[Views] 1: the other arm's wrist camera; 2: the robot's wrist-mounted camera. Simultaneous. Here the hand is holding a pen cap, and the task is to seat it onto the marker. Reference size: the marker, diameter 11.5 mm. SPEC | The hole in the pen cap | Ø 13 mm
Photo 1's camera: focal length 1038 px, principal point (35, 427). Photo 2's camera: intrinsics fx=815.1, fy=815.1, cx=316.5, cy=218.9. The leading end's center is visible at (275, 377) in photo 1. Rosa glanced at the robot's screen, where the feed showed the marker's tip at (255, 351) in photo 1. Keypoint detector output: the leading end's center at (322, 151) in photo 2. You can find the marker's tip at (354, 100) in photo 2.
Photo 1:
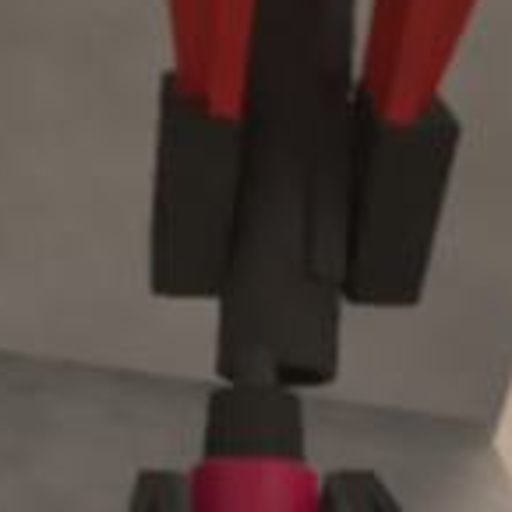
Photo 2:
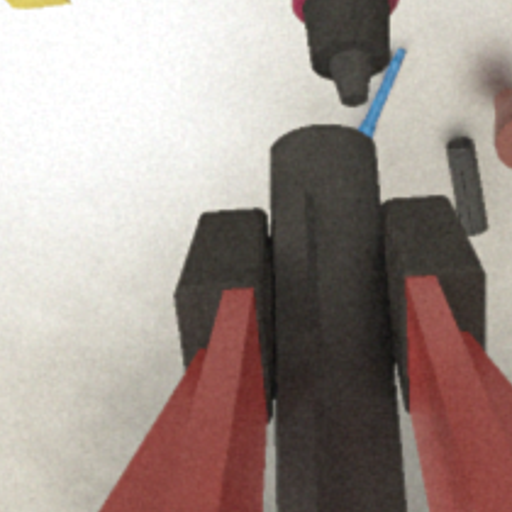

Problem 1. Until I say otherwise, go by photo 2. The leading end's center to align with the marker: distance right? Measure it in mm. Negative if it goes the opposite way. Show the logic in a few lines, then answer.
Leading end at (322, 151), marker at (354, 100)
Gap along the axis ≈ 0.8 mm
Pushed straight on, it lands at (322, 145)
Its miss has a component of 35.1 px left
Scale that way ≈ 7.48 px/mm
Offset = 35.1 / 7.48 = 4.7 mm
Final answer: 4.7
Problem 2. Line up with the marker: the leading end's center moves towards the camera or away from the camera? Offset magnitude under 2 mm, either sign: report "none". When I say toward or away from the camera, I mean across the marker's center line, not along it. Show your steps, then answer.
Photo 2: leading end at (322, 151), marker at (354, 100)
Photo 1: leading end at (275, 377), marker at (255, 351)
Let g be the gap along the axis, d the offset away from photo 2's camera, and s the offset to the right in photo 2
s ≈ -4.7 mm
In photo 2 it looks 6.6 mm out along the axis: 0.88 g + 0.47 d + 0.01 s = 6.6
In photo 1 it looks -3.3 mm out along the axis: 0.95 g - 0.3 d + 0.05 s = -3.3
Solving: g = 0.8 mm, d = 12.7 mm
Final answer: towards
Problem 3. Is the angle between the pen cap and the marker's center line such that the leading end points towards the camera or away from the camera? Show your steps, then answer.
If it were straight, the pen cap would be seen about 65° from end-on
It's seen about 60° from end-on
Its rear end leans 65 - 60 = 5° towards the camera, so its leading end points away from the camera
Final answer: away
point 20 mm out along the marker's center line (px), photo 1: (258, 193)
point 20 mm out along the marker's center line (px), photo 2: (367, 251)
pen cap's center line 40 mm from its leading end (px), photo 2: (337, 441)
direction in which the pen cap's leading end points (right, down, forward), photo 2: [-0.04, -0.90, 0.42]
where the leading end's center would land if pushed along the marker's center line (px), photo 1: (275, 383)
